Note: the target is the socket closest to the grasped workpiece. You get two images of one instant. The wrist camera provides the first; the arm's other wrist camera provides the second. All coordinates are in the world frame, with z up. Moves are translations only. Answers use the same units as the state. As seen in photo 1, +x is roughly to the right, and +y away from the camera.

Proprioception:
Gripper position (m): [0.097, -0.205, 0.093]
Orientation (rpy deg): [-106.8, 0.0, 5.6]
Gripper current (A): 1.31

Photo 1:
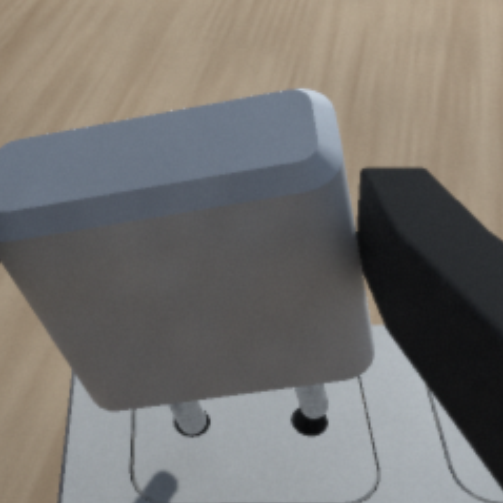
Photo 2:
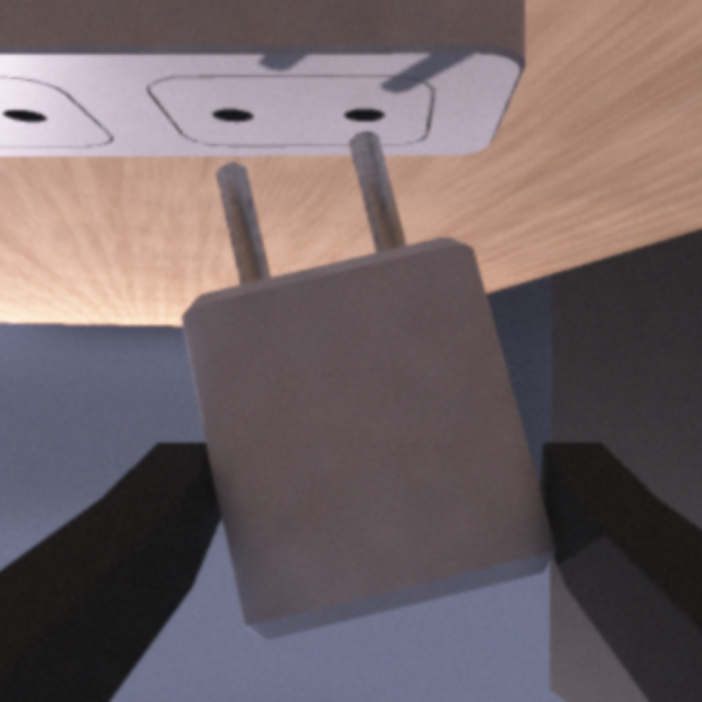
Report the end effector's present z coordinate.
0.093
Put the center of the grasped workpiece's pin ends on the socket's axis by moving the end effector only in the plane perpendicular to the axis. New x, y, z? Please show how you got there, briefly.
Now at [0.097, -0.205, 0.093]
Move by [0.000, 0.004, 0.000]
x: 0.097 + 0.000 = 0.097
y: -0.205 + 0.004 = -0.201
z: 0.093 + 0.000 = 0.093
Answer: [0.097, -0.201, 0.093]
